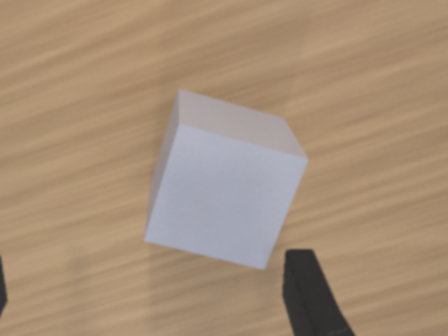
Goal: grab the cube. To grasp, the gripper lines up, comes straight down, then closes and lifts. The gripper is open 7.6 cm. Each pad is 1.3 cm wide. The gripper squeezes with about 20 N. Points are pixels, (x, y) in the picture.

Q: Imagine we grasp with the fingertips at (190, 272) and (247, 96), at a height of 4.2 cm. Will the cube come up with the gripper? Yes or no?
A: Yes
